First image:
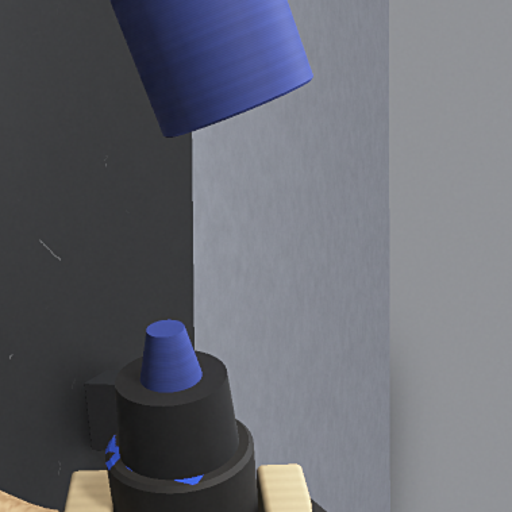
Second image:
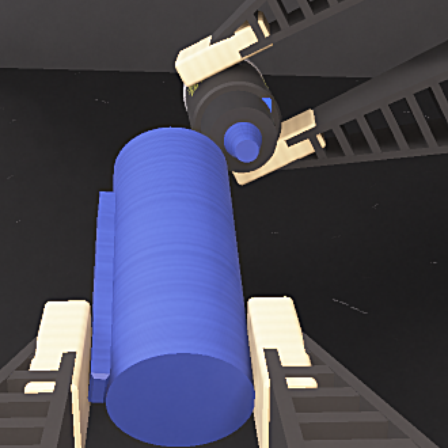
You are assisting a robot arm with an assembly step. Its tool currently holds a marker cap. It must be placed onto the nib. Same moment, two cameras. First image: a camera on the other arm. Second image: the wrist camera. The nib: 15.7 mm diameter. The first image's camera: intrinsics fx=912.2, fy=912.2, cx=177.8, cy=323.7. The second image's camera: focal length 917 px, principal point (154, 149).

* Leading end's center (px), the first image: (238, 108)
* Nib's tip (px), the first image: (165, 328)
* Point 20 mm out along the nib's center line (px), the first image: (147, 169)
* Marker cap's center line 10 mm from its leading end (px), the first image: (208, 28)
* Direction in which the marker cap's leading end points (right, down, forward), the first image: [0.37, 0.89, 0.26]
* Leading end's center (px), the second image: (170, 172)
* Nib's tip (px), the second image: (247, 151)
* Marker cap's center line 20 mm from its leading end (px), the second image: (174, 253)
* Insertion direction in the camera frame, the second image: [-0.03, -0.32, 0.95]
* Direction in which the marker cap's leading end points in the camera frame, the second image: [-0.01, -0.61, 0.79]
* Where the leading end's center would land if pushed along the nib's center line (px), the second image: (165, 131)
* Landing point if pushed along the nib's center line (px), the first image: (249, 279)
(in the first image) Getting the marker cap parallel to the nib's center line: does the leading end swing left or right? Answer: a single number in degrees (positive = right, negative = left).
-16
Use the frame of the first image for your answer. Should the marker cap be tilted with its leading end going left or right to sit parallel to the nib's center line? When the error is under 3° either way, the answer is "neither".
Left
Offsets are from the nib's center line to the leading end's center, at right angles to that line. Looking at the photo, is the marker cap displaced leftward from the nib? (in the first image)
No
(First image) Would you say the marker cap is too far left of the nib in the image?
No
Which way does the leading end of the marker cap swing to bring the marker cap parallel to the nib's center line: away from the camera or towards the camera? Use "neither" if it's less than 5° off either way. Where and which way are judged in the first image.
Away
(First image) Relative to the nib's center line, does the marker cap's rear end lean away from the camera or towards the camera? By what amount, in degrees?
10° away
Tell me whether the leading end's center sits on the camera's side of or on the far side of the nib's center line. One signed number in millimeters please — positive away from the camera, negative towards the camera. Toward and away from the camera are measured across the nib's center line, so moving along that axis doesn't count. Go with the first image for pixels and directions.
12.3
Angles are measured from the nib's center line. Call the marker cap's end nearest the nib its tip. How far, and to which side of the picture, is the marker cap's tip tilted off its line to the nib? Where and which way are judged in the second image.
6° to the right
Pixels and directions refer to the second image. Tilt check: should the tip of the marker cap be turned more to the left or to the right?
left
